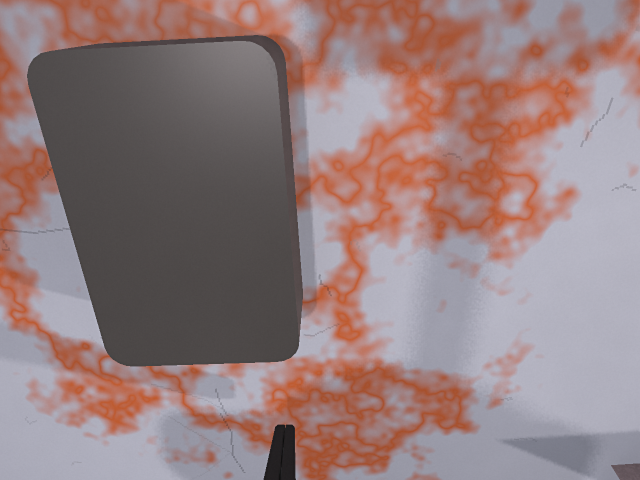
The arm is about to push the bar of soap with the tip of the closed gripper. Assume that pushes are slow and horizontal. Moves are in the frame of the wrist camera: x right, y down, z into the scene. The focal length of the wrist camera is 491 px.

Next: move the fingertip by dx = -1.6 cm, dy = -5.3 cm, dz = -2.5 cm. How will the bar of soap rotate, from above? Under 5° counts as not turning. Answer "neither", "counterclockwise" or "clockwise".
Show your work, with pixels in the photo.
The push goes from (285, 433) to (217, 271).
In the photo, it goes mostly up.
The center of mass is at (192, 210).
The push's line passes through the center of mass.
Pushing up, through the center of mass, slides it with almost no turn.
Answer: neither
